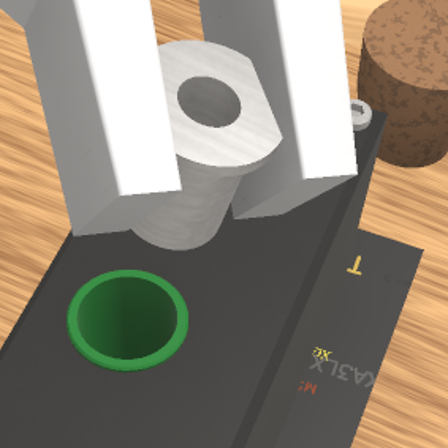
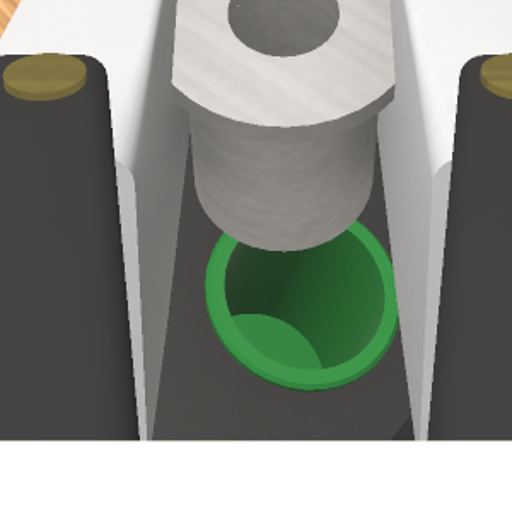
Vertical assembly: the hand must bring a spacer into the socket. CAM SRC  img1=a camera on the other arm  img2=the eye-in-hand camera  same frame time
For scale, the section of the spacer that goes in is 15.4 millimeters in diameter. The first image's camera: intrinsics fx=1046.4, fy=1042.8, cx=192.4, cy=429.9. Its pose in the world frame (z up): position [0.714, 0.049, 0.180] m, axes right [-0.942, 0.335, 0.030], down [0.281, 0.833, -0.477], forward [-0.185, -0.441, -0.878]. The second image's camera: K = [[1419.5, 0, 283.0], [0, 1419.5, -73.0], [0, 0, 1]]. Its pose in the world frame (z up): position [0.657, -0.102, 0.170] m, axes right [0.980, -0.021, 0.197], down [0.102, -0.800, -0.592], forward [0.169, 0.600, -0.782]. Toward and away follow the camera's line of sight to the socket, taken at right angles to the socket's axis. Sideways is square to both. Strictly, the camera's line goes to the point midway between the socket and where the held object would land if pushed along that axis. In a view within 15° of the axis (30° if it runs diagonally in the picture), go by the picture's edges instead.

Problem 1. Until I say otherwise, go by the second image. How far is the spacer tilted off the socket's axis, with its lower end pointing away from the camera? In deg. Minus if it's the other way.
-1
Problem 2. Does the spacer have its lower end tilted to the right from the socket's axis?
yes
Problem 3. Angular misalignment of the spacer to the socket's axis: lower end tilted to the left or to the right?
right
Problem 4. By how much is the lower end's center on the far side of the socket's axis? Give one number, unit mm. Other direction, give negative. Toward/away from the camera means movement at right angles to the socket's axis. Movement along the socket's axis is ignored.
-3.1
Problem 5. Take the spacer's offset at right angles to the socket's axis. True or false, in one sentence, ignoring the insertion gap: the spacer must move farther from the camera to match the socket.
True, it must move farther from the camera.
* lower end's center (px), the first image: [170, 206]
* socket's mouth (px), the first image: [127, 317]
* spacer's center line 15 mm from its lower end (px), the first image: [196, 136]
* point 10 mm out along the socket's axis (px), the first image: [125, 280]
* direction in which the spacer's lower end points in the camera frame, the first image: [-0.25, 0.43, 0.87]
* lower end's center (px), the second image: [283, 172]
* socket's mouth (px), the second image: [305, 288]
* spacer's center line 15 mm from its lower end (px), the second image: [283, 65]
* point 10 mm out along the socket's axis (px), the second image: [327, 247]
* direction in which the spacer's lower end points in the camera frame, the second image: [0.00, 0.68, 0.73]
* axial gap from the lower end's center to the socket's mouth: 24.8 mm
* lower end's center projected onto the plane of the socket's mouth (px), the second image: [234, 285]
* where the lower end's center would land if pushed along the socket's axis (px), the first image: [168, 305]
